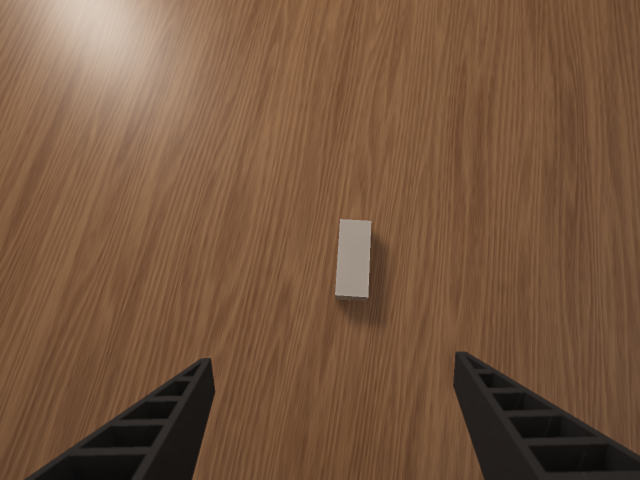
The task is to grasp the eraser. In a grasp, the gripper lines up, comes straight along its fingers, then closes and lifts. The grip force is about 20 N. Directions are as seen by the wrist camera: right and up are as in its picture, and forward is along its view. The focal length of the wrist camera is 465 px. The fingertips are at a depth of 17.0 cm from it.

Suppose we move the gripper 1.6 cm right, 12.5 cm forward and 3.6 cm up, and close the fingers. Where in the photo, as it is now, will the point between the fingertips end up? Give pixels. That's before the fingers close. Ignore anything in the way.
(352, 259)

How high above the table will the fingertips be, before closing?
1.1 cm

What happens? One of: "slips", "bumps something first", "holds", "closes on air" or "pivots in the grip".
holds

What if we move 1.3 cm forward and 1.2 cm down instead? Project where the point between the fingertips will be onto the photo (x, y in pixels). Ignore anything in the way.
(332, 394)

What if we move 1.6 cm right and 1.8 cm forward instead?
(371, 359)

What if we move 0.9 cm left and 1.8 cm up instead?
(307, 323)

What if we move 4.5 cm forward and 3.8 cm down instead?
(330, 426)

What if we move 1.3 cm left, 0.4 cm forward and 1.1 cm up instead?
(299, 340)

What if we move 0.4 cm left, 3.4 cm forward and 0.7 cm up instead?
(321, 333)

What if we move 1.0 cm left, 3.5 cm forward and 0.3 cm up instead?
(308, 343)
